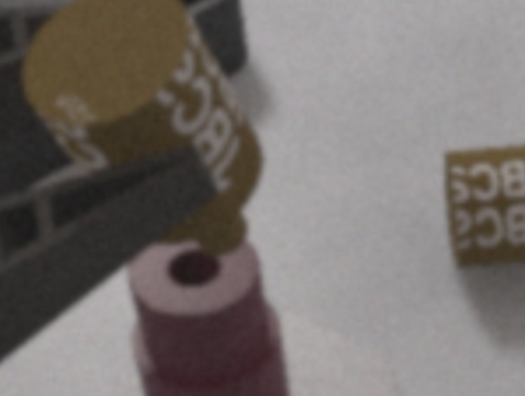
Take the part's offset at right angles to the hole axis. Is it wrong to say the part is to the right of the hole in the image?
No

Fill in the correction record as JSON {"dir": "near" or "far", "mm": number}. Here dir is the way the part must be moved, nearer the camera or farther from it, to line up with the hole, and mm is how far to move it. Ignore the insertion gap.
{"dir": "far", "mm": 3.1}

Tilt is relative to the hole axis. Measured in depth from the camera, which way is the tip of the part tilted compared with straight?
Away from the camera

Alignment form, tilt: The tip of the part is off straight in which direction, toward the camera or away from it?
The tip is off straight by 6.4° away from the camera.

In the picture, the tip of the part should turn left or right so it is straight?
left
